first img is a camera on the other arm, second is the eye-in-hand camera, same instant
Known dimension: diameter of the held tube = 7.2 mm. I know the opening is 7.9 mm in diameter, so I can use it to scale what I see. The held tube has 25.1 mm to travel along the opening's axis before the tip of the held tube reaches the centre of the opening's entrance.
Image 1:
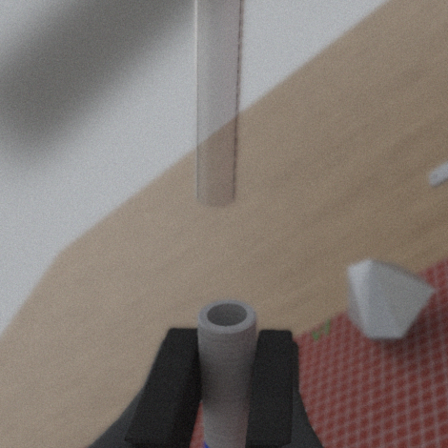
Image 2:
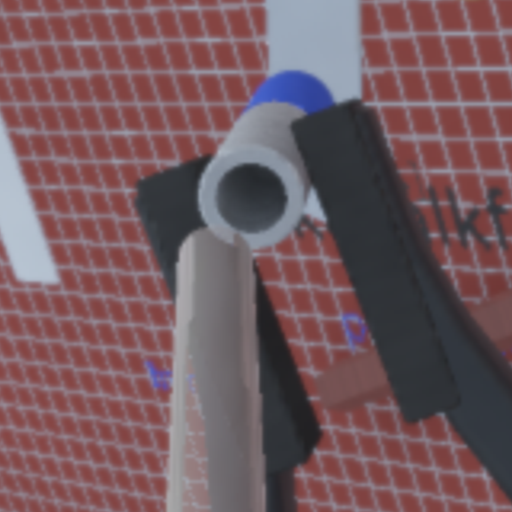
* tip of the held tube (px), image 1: x=215, y=196
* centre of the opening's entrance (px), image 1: x=226, y=314
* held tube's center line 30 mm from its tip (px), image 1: x=219, y=24
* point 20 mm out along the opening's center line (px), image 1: x=224, y=221
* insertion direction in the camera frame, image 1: [-0.03, 0.89, 0.45]
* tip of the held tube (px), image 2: x=215, y=260
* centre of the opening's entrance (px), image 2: x=251, y=198
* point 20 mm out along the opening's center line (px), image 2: x=231, y=238
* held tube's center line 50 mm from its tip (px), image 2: x=216, y=479
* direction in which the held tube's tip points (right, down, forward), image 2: [-0.12, -0.32, 0.94]
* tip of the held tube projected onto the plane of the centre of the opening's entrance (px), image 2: x=242, y=207
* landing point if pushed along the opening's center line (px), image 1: x=219, y=316
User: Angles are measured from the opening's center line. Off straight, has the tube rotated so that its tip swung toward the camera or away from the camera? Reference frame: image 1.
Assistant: Away from the camera
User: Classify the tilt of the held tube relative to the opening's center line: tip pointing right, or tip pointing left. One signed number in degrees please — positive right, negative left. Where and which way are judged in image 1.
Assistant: -3
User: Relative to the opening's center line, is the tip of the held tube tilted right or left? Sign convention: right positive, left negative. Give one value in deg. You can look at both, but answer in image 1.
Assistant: -3
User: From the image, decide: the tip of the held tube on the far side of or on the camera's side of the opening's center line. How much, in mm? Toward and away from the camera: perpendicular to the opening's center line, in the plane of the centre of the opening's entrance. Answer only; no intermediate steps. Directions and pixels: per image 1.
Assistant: 0 mm
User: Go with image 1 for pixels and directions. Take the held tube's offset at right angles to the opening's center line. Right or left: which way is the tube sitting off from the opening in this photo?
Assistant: left
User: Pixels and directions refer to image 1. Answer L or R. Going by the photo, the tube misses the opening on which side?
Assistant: L
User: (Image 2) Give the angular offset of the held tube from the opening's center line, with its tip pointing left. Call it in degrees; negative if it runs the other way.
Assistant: 6
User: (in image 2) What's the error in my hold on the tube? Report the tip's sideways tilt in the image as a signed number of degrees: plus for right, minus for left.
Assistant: -6°
